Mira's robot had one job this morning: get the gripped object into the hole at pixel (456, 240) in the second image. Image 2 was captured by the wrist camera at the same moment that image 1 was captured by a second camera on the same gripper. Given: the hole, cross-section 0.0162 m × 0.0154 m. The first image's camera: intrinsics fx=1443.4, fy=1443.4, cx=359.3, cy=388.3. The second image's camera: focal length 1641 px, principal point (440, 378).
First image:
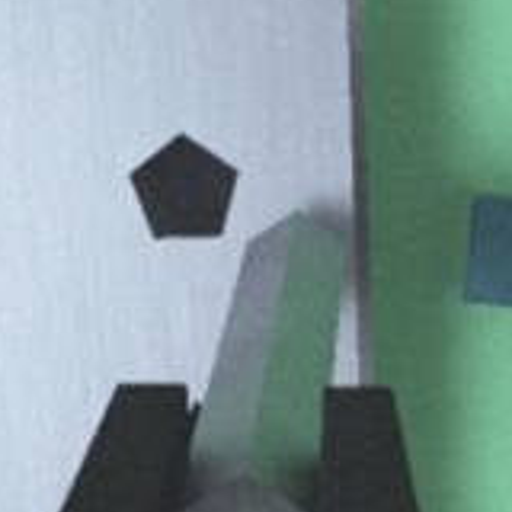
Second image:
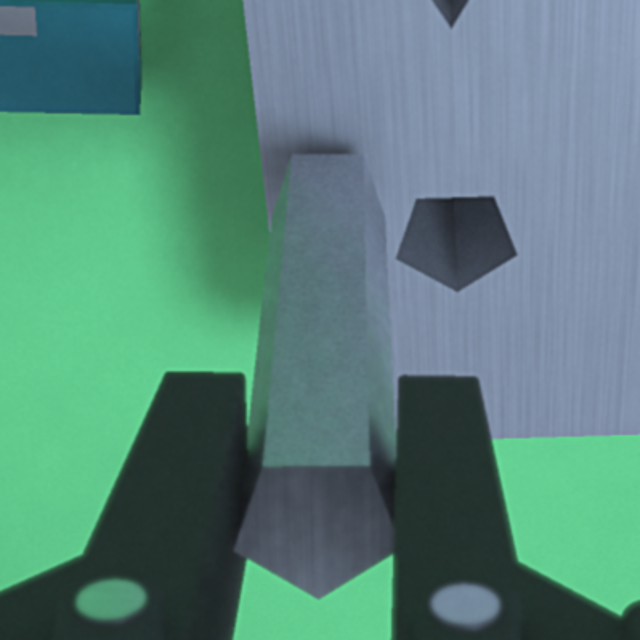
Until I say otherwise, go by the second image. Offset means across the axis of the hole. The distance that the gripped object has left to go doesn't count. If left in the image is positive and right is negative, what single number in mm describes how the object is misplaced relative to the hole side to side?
+16 mm

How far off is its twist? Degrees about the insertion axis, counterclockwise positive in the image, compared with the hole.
-3

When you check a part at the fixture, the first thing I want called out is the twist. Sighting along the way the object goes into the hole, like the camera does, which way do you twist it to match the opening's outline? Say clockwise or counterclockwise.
counterclockwise

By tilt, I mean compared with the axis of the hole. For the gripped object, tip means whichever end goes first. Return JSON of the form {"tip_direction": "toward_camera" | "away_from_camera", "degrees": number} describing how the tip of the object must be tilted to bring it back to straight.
{"tip_direction": "toward_camera", "degrees": 13}

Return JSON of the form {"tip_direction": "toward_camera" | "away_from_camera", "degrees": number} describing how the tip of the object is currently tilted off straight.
{"tip_direction": "away_from_camera", "degrees": 13}

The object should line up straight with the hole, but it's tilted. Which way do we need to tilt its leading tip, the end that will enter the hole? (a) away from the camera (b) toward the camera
b

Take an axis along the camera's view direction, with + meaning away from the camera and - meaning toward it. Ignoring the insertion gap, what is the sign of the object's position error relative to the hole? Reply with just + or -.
-

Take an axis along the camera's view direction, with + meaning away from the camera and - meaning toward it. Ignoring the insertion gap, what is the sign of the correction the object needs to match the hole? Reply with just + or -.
+

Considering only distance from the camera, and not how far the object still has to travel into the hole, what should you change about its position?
Move it farther from the camera

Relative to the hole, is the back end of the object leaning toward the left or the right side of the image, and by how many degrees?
Toward the right side, 2 degrees

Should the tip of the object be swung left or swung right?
It should be swung right.

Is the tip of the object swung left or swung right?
It's swung left.
